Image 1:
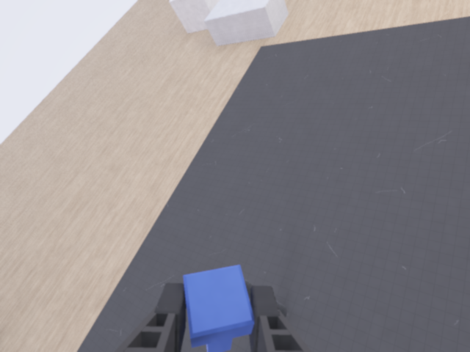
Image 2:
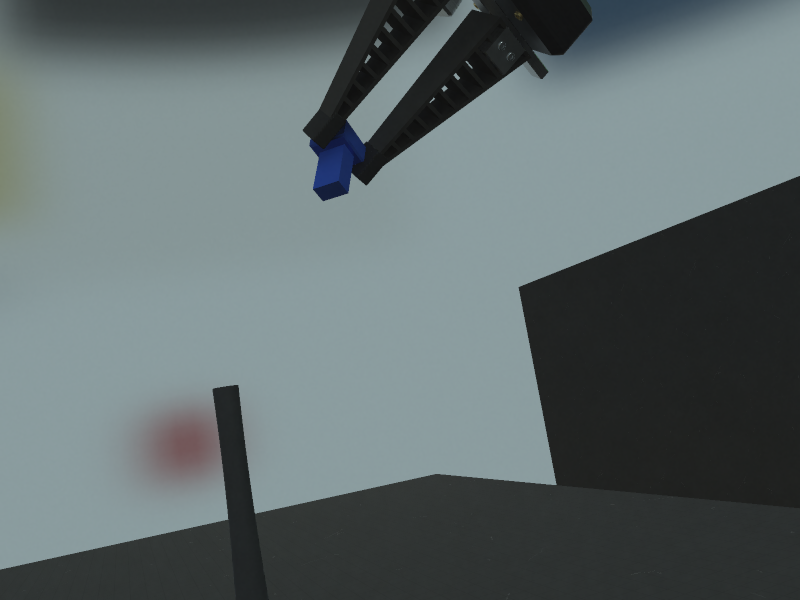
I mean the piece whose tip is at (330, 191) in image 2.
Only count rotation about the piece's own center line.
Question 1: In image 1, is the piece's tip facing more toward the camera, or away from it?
away
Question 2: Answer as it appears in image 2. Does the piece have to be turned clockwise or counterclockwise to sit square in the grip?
counterclockwise
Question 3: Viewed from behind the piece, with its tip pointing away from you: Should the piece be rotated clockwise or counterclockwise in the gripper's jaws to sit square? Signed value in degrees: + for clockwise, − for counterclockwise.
13.4
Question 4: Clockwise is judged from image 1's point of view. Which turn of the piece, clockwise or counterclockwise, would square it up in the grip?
clockwise
